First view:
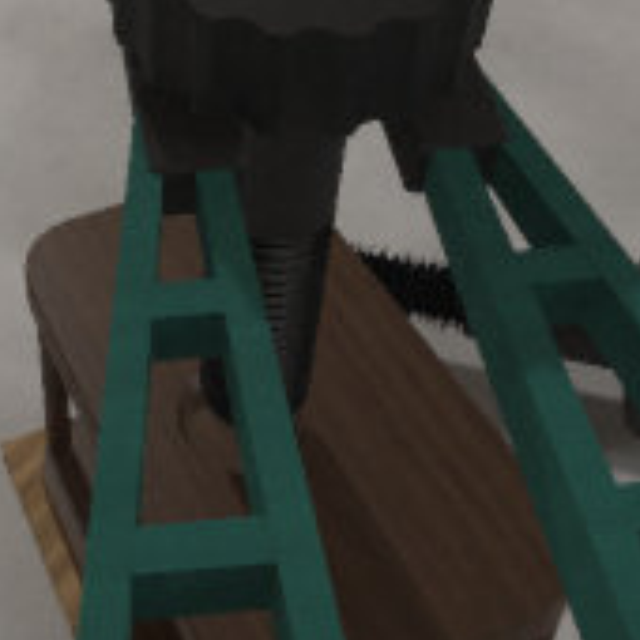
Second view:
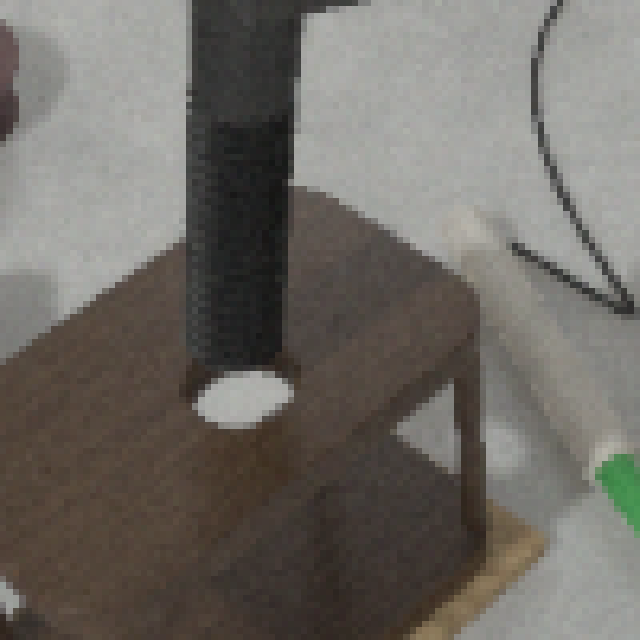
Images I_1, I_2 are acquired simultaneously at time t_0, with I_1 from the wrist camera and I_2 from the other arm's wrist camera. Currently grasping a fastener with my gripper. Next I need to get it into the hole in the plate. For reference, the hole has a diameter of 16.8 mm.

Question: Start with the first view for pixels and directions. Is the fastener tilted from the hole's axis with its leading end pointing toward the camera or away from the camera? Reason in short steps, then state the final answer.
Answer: If it were straight, the fastener would be seen about 38° from end-on
It's seen about 29° from end-on
Its top leans 38 - 29 = 9° toward the camera, so its leading end points away from the camera
Final answer: away

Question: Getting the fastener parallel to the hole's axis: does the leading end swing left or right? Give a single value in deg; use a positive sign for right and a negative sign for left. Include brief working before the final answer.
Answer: Leading end at (252, 385)
50 mm back along its center line: (273, 173)
If it were straight, that would be at (267, 126)
The difference has a component of 7.9 px right
At about 8.35 px/mm, that's 7.9 / 8.35 = 0.9 mm
Its top leans asin(0.9 / 50) = 1° that way, so its leading end points left
Final answer: 1

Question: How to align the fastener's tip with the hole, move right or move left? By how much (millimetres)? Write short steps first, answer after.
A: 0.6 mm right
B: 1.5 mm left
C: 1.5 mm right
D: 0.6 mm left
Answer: Leading end at (252, 385), hole at (240, 416)
Gap along the axis ≈ 7.6 mm
Pushed straight in, it lands at (251, 418)
Its miss has a component of 10.2 px right
Scale that way ≈ 6.8 px/mm
Offset = 10.2 / 6.8 = 1.5 mm
Final answer: B
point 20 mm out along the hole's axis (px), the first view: (245, 327)
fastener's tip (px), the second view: (233, 341)
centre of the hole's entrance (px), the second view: (241, 381)
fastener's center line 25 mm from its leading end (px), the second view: (237, 215)
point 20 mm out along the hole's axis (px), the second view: (224, 290)
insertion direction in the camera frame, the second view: [0.00, 0.72, 0.69]
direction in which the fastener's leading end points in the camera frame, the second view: [-0.14, 0.76, 0.64]
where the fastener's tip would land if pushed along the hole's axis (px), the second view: (239, 375)
